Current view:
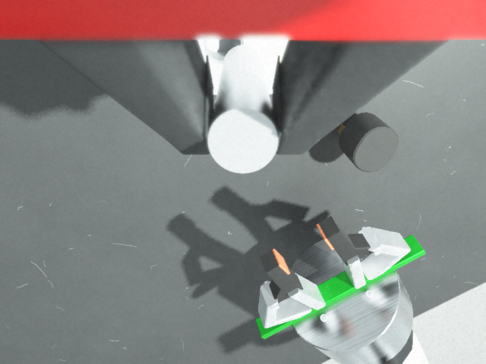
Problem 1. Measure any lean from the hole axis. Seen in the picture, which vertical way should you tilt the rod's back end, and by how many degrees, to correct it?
Down, 4°
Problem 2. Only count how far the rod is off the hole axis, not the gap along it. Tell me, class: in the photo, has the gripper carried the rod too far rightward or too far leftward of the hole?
It has carried it too far rightward.
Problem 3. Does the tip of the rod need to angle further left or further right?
Further left
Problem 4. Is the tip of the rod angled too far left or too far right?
Too far right
